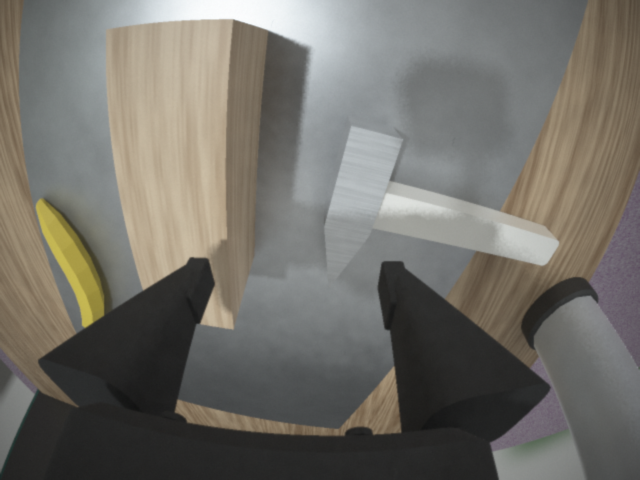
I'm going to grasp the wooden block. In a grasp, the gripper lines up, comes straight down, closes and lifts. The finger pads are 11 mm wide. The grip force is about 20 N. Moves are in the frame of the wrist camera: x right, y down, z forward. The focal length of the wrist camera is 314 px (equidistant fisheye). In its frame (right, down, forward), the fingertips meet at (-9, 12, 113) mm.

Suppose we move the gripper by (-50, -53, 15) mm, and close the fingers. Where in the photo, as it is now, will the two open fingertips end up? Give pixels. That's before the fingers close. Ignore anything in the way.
(131, 154) and (253, 145)

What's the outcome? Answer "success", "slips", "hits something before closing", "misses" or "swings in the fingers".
success

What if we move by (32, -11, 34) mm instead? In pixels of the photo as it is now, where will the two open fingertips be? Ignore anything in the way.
(301, 242) and (429, 243)

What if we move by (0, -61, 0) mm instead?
(217, 116) and (376, 115)

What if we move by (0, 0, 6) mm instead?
(217, 270) and (376, 273)

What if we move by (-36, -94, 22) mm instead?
(171, 80) and (288, 70)
